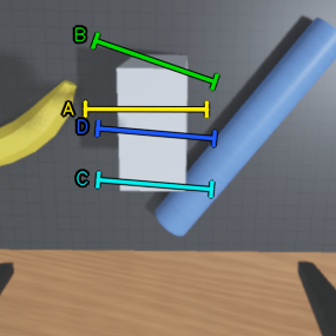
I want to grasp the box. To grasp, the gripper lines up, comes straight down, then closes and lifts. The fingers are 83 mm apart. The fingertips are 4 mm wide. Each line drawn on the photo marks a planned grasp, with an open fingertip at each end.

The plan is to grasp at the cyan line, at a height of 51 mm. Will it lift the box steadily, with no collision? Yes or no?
No
